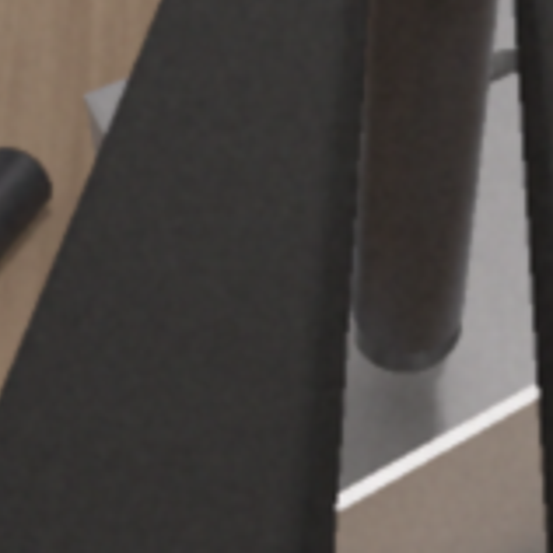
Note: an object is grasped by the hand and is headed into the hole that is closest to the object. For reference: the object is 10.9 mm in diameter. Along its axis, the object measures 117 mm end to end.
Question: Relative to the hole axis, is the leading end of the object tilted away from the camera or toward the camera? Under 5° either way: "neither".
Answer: neither

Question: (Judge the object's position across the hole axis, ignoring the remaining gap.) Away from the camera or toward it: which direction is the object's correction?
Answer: Away from the camera.

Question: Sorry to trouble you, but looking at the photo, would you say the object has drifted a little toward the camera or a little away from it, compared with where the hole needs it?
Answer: toward

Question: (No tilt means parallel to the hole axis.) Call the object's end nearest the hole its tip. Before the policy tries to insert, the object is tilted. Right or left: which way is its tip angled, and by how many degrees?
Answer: Left, 4 degrees

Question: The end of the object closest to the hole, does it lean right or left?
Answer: It leans left.
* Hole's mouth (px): (406, 323)
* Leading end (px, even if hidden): (406, 311)
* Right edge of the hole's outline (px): (462, 321)
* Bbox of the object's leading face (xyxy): [361, 273, 451, 350]
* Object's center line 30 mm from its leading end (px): (425, 79)
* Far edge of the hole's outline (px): (405, 276)
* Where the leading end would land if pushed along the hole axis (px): (407, 352)
